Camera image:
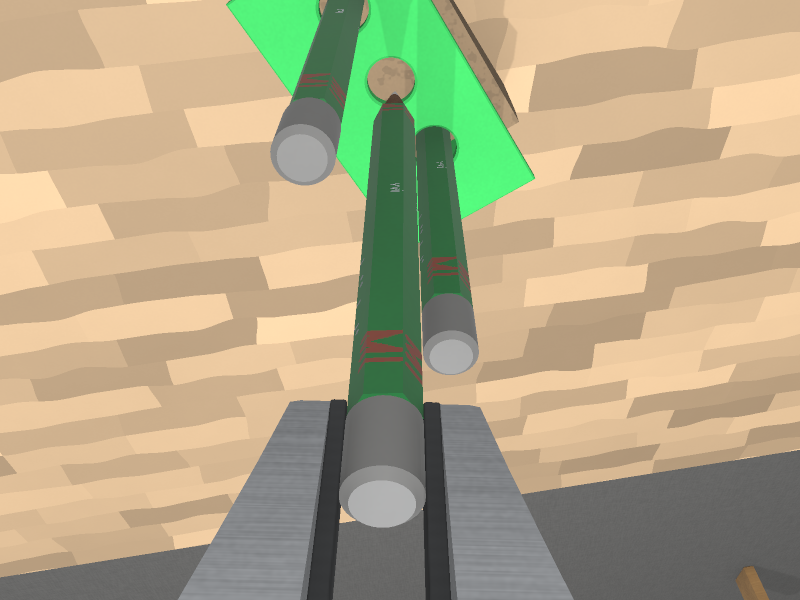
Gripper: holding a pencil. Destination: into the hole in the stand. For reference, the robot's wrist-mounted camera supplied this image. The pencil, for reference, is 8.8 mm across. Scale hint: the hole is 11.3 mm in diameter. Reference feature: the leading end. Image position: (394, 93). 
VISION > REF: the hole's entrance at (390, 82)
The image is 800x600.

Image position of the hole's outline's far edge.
(390, 105)
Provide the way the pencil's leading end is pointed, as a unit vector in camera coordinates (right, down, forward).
[0.00, -0.55, 0.84]
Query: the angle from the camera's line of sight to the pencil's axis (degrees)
18°
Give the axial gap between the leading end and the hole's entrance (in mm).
2.2 mm
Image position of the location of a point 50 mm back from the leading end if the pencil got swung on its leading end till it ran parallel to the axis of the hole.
(392, 183)
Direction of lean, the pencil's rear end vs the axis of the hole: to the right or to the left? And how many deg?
0°
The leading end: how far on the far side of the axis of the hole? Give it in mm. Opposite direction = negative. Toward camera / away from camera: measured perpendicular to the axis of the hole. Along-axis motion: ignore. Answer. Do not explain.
1.8
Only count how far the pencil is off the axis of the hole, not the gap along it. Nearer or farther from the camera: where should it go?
nearer
